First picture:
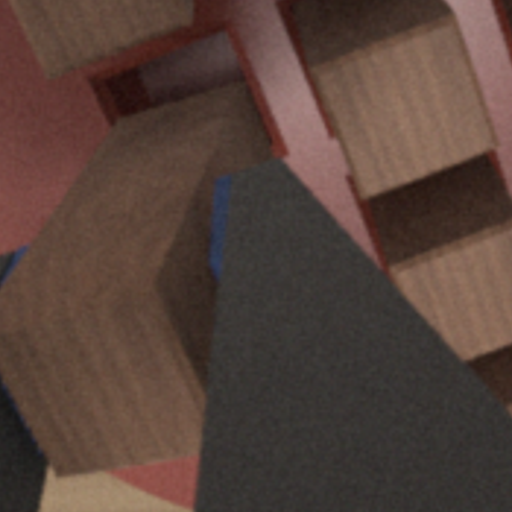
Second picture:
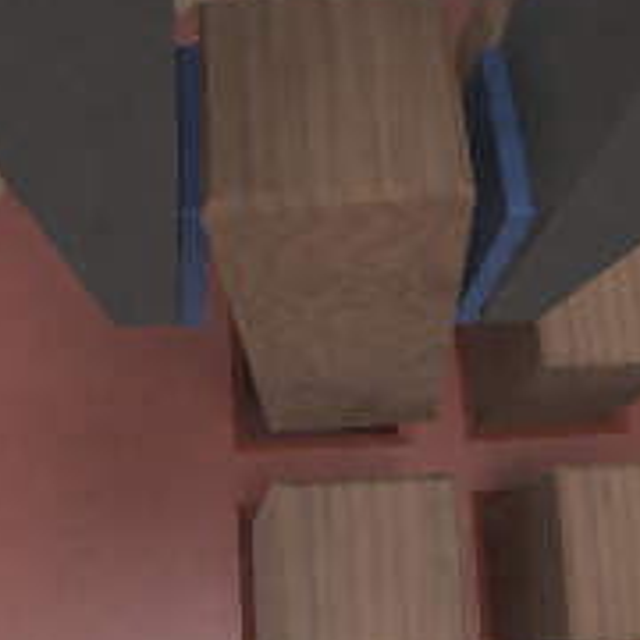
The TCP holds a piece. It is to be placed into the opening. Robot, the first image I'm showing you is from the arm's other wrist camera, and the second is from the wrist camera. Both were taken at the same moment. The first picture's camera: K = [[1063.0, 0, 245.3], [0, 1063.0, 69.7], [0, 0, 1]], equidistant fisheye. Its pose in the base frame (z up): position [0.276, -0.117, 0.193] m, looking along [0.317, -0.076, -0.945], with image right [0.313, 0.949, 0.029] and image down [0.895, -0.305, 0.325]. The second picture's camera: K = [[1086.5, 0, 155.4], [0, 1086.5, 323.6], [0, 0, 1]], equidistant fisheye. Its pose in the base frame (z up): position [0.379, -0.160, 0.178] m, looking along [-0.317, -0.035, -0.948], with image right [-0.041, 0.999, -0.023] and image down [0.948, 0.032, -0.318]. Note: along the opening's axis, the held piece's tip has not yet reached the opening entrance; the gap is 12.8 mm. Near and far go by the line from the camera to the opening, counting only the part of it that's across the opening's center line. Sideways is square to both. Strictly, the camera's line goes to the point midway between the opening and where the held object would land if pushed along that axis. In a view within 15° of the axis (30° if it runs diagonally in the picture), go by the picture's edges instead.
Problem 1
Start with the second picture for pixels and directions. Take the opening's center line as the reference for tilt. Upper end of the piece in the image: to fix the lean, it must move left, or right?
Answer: right
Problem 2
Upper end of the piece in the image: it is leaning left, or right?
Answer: left
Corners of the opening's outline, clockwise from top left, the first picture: (102,83), (225,34), (274,149), (155,194)
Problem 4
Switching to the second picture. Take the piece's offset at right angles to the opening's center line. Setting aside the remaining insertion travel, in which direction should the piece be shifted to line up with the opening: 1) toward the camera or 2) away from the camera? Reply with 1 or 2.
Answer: 2
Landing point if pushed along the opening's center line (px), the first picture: (206,127)
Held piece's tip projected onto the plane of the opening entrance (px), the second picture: (335,378)
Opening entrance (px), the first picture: (189,116)
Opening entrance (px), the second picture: (321,359)
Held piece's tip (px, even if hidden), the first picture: (206,158)
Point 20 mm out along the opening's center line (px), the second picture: (340,313)
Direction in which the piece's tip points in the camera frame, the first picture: [0.15, -0.32, 0.93]
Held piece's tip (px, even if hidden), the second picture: (349,351)
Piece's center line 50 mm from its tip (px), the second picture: (333,151)
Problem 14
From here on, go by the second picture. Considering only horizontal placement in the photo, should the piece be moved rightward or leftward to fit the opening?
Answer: It should be moved leftward.
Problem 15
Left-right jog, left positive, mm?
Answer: 3.0 mm
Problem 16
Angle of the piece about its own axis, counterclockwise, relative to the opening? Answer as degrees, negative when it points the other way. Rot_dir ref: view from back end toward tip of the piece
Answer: -1
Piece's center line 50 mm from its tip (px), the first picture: (124,339)
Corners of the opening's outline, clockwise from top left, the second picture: (241,290), (388,286), (402,431), (248,437)
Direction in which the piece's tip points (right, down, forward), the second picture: [0.19, 0.37, 0.91]
